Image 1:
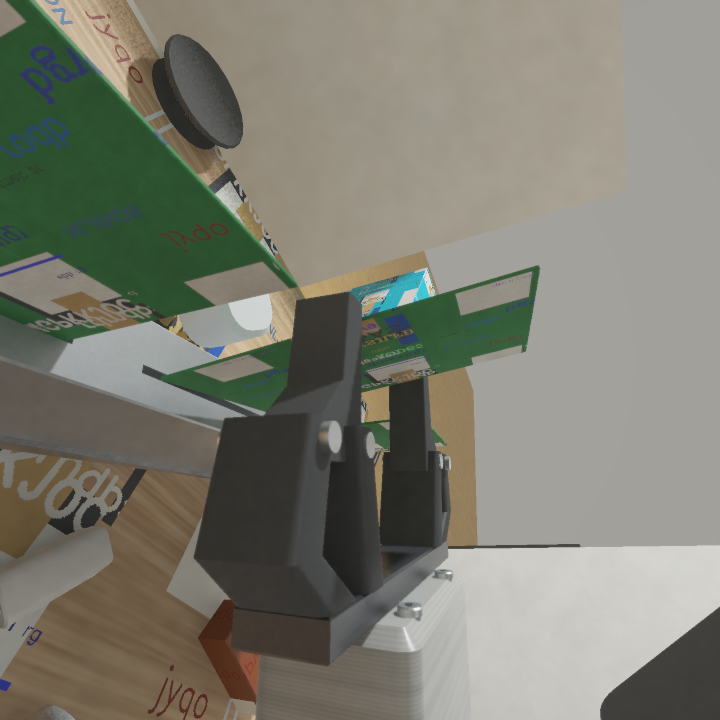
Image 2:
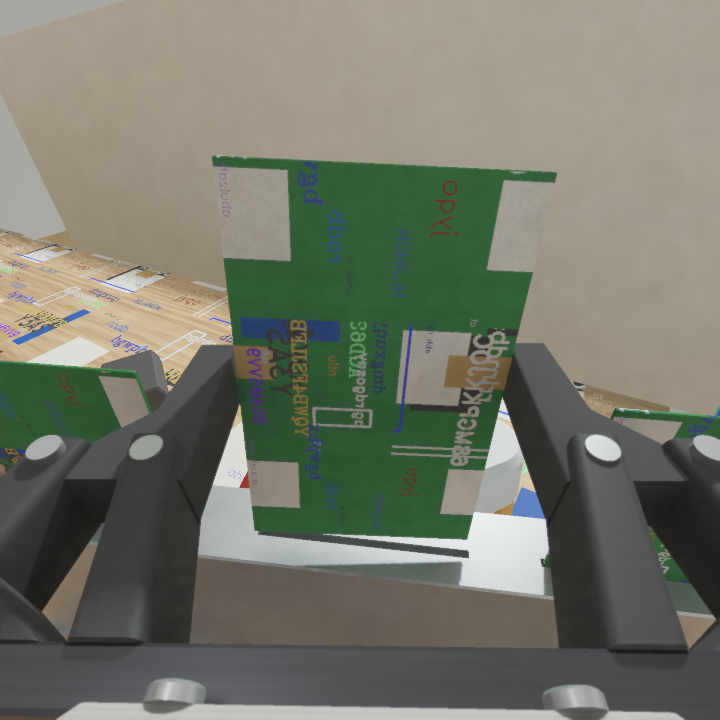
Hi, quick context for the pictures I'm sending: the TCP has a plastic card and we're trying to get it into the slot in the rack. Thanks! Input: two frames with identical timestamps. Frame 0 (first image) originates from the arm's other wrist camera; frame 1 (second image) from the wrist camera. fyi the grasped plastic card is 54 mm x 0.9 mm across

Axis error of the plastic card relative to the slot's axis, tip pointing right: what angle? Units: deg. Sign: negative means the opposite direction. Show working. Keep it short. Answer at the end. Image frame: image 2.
Tip at (361, 534)
50 mm back along its center line: (372, 363)
If it were straight, that would be at (362, 379)
The difference has a component of 9.8 px right
At about 5.21 px/mm, that's 9.8 / 5.21 = 1.9 mm
Its back end leans asin(1.9 / 50) = 2° that way, so its tip points left
So: -2
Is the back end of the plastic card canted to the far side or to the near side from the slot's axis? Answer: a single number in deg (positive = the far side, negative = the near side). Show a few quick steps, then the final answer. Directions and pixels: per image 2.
Tip at (361, 534)
50 mm back along its center line: (372, 363)
If it were straight, that would be at (362, 379)
The difference has a component of 17.8 px to the far side
At about 3.13 px/mm, that's 17.8 / 3.13 = 5.7 mm
Its back end leans asin(5.7 / 50) = 7° that way, so its tip points to the near side
So: 7
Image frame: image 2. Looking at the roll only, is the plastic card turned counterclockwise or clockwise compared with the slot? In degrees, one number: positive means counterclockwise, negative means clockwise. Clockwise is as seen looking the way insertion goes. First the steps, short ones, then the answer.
Across its tip, its midline runs from (260, 530) to (461, 538)
Matched to the slot, that would run from (263, 522) to (462, 547)
So it's rolled about 6° counterclockwise
So: 6
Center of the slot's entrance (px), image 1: (216, 399)
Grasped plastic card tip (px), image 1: (228, 399)
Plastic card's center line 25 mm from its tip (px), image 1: (305, 378)
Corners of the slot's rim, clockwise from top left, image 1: (143, 364), (266, 417), (265, 424), (142, 373)
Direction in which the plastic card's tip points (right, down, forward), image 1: [-0.94, 0.25, 0.24]
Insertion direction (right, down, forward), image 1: [-0.94, 0.16, 0.31]
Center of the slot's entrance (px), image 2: (361, 542)
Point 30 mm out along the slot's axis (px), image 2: (362, 465)
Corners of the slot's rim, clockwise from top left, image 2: (260, 527), (467, 550), (468, 558), (257, 534)
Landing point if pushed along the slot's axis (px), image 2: (361, 543)
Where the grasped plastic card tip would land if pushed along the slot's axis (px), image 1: (216, 401)
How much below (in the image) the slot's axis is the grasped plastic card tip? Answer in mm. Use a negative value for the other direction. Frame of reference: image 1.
0.4
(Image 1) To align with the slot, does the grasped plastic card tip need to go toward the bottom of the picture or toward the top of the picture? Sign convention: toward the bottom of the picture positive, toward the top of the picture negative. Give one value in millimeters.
-0.4
